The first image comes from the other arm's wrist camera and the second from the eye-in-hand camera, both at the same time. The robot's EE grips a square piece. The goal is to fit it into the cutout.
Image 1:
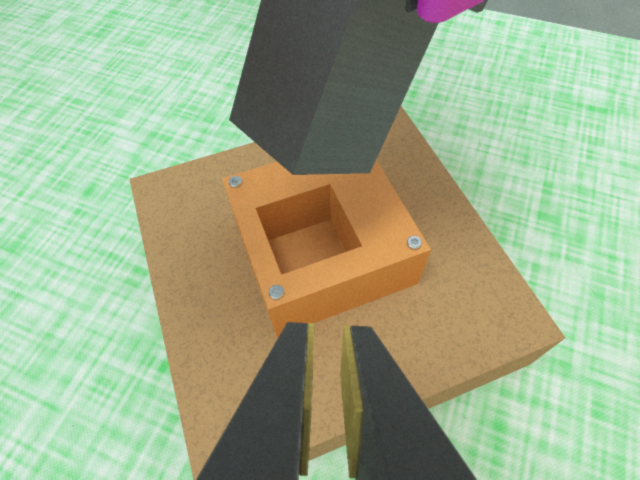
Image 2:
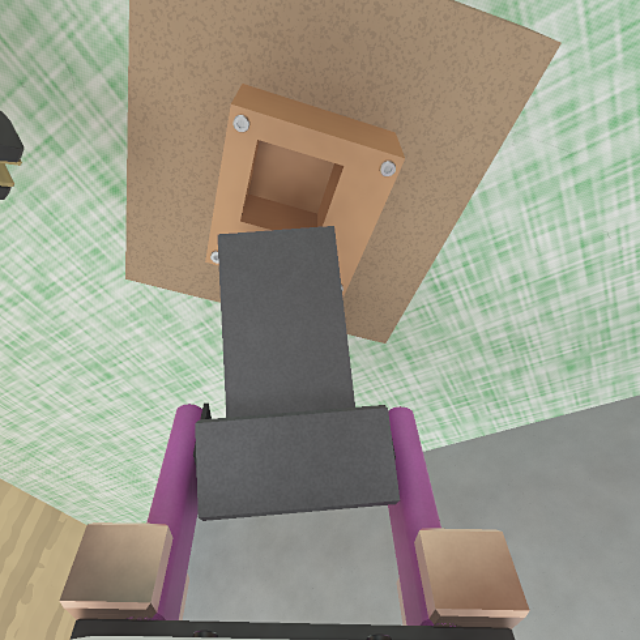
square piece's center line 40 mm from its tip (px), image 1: [343, 29]
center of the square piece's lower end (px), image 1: [300, 147]
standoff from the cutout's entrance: 53 mm
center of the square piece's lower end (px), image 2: [277, 256]
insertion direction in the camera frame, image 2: [0.06, -0.69, 0.73]
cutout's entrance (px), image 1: [307, 226]
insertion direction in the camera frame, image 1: [0.02, 0.52, 0.85]
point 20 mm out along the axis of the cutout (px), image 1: [305, 200]
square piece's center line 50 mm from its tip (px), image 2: [288, 394]
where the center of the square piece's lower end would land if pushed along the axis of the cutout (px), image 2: [286, 193]
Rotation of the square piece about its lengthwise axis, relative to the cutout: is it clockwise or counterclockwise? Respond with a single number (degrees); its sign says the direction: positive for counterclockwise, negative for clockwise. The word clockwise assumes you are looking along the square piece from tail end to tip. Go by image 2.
15
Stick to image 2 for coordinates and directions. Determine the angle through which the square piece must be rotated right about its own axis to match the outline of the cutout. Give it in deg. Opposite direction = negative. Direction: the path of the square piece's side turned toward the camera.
15
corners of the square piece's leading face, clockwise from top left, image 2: [217, 234], [334, 225], [324, 273], [231, 280]
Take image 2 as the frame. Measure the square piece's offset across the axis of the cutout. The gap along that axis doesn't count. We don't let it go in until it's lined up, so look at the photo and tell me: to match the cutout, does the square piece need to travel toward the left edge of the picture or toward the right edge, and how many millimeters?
Toward the right edge, 2 mm
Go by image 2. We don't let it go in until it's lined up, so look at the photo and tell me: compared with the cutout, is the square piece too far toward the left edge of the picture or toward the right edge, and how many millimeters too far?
Toward the left edge, 2 mm
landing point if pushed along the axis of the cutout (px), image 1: [307, 229]
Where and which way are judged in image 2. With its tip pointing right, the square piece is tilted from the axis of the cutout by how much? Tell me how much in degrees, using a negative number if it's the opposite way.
-12
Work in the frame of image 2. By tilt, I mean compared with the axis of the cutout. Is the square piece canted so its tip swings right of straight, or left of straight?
Left
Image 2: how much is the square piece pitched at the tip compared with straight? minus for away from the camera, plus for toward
+33°
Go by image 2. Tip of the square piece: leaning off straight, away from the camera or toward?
Toward
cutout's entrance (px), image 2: [289, 195]
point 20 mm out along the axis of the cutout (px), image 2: [286, 215]
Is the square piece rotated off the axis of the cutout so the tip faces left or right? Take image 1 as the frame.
left
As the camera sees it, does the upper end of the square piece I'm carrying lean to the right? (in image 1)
Yes
